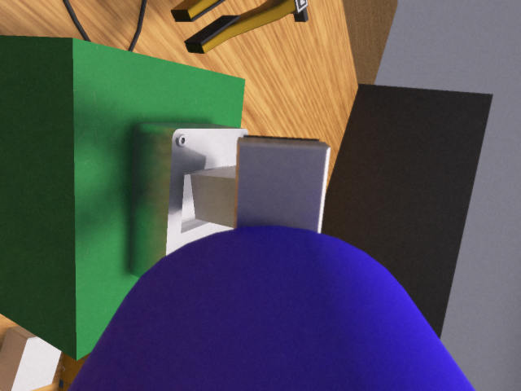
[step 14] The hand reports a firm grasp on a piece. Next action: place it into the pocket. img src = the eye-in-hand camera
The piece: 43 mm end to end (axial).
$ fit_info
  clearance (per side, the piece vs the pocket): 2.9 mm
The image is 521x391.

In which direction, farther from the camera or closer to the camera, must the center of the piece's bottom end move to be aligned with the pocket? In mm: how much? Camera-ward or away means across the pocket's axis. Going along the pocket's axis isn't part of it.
6 mm farther
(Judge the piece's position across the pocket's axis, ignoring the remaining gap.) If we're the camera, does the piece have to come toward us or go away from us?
away from us
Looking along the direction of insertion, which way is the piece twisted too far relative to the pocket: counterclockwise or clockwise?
counterclockwise
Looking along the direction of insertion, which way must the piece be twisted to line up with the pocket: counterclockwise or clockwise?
clockwise
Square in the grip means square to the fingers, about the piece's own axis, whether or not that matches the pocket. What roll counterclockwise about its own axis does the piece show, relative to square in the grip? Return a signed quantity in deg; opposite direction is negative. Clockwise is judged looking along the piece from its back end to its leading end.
1.3
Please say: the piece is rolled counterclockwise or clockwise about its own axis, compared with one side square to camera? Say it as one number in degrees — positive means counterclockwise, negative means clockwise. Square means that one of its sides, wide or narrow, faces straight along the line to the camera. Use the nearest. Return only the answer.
17.5
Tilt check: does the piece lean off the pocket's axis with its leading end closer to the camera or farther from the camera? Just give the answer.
farther
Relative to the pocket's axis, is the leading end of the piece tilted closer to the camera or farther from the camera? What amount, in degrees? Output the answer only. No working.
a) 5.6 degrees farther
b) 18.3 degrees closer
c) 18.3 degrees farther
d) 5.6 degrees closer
c
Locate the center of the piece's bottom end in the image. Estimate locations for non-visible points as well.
(216, 190)
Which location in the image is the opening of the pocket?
(206, 197)
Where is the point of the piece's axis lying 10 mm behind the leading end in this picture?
(228, 192)
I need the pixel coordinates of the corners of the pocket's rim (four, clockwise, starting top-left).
(186, 175), (226, 168), (222, 214), (183, 229)
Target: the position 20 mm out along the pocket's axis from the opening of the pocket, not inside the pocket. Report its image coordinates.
(235, 204)
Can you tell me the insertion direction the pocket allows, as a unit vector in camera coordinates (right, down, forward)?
[-0.88, -0.21, 0.43]
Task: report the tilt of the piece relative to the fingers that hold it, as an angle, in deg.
46.5
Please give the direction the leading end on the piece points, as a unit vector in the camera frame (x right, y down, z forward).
[-0.72, -0.10, 0.68]
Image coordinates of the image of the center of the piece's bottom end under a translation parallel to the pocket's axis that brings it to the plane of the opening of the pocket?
(202, 187)
